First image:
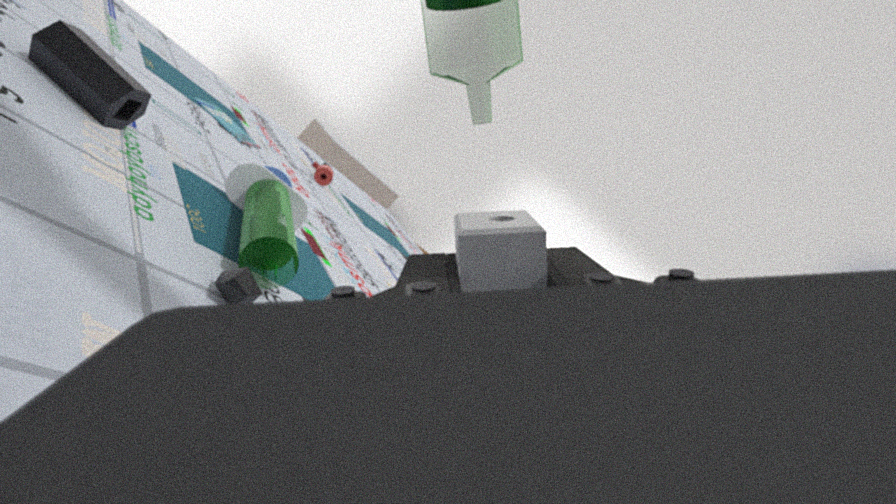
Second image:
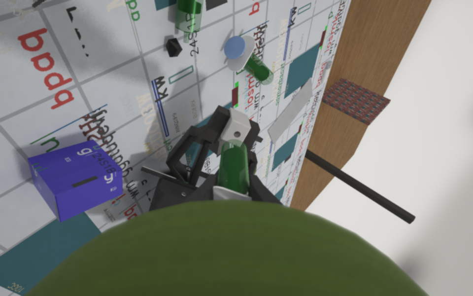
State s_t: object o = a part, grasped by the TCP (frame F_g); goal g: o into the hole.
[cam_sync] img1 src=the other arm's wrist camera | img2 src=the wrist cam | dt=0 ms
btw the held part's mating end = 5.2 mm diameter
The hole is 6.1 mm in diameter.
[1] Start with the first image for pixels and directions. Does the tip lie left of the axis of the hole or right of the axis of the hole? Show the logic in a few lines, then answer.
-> Tip at (482, 123), hole at (501, 218)
Gap along the axis ≈ 21.3 mm
Pushed straight in, it lands at (485, 220)
Its miss has a component of 16.7 px left
Scale that way ≈ 4.41 px/mm
Offset = 16.7 / 4.41 = 3.8 mm
So: left

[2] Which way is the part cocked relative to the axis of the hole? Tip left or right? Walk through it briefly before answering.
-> Tip at (482, 123)
20 mm back along its center line: (471, 24)
If it were straight, that would be at (479, 24)
The difference has a component of 8.3 px left
At about 4.85 px/mm, that's 8.3 / 4.85 = 1.7 mm
Its tail end leans asin(1.7 / 20) = 5° that way, so its tip points right
So: right

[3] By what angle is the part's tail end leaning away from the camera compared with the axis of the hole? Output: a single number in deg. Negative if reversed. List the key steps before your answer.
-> If it were straight, the part would be seen about 89° from end-on
It's seen about 89° from end-on
Its tail end leans 89 - 89 = 0°
So: 0

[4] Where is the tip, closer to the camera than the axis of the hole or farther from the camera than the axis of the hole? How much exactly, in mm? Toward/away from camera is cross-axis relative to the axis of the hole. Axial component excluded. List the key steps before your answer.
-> The first image: tip at (482, 123), hole at (501, 218)
The second image: tip at (234, 144), hole at (237, 134)
Let g be the gap along the axis, d the offset away from the first image's camera, and s the offset to the right in the first image
s ≈ -3.8 mm
In the first image it looks 20.6 mm out along the axis: 0.98 g + 0.2 d = 20.6
In the second image it looks 7.8 mm out along the axis: 0.43 g - 0.67 d + 0.61 s = 7.8
Solving: g = 21.3 mm, d = -1.4 mm
So: closer, 1.4 mm

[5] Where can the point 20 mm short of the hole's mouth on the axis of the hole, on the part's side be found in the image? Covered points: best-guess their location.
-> (500, 128)

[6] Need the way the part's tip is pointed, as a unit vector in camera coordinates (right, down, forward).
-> [0.13, 0.96, 0.25]

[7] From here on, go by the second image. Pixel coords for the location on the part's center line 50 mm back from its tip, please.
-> (233, 176)

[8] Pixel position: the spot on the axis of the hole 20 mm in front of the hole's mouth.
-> (238, 144)

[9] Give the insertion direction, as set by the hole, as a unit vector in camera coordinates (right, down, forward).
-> [-0.07, -0.46, 0.88]

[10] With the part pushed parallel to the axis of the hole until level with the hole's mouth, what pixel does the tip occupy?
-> (232, 133)

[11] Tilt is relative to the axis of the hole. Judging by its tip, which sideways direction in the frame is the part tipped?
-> Right

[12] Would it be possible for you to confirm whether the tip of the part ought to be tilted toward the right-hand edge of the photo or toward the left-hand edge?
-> It ought to be tilted toward the left-hand edge.
